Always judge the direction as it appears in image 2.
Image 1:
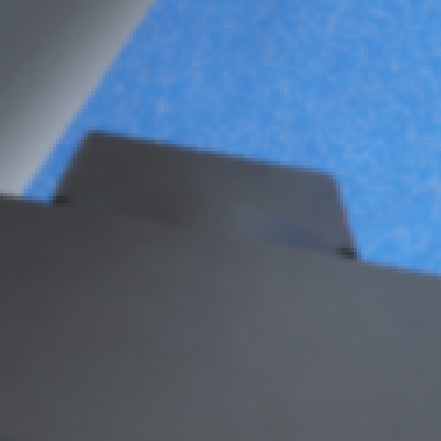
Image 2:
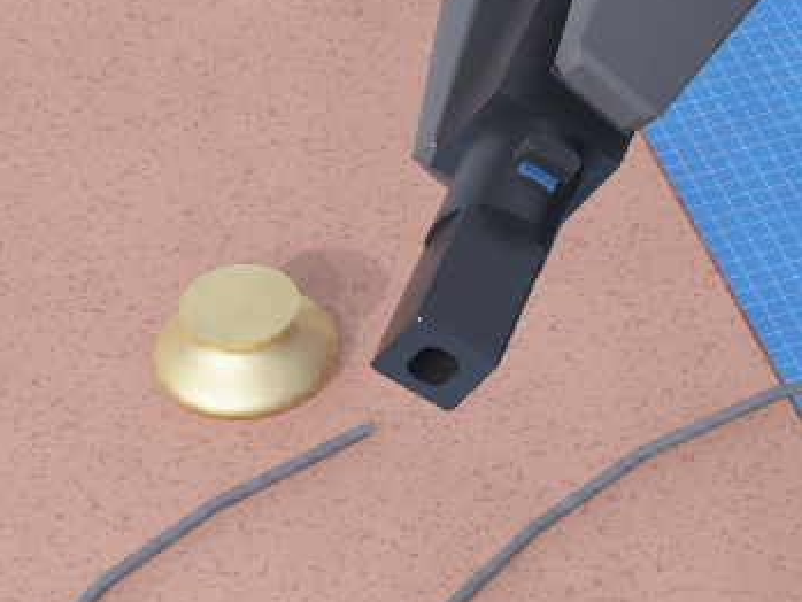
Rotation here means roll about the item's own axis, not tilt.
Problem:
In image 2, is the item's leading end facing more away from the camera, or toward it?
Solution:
toward

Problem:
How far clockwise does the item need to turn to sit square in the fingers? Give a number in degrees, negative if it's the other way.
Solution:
11
